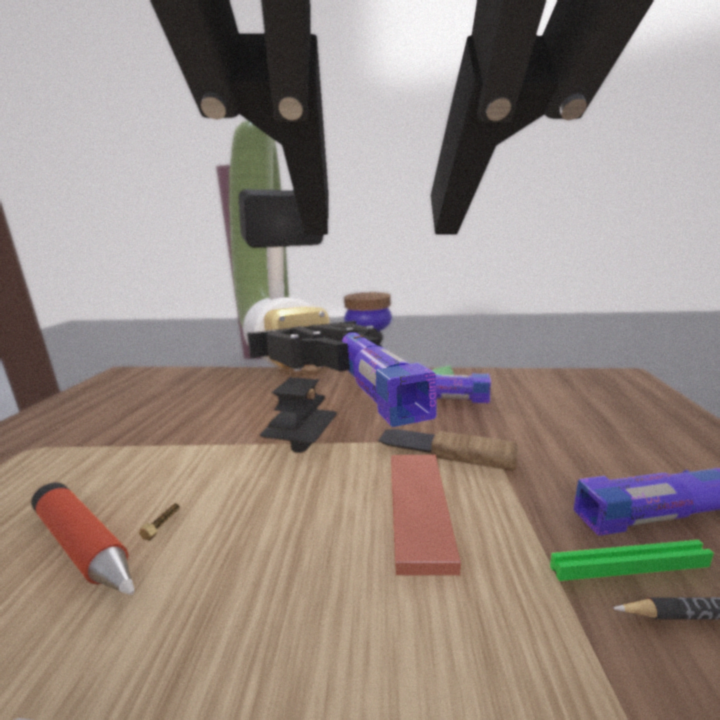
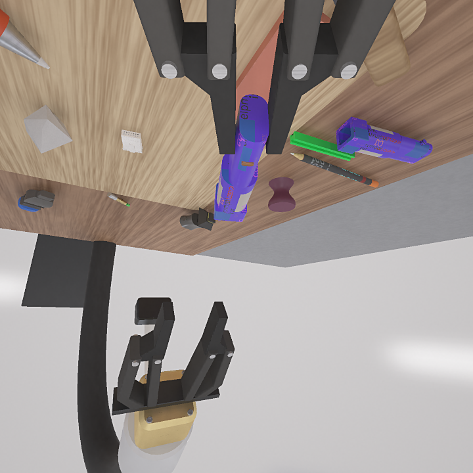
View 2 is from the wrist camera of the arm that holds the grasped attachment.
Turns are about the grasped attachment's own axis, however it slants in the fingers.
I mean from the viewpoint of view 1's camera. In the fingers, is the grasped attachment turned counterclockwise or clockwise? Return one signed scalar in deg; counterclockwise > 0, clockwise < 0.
2
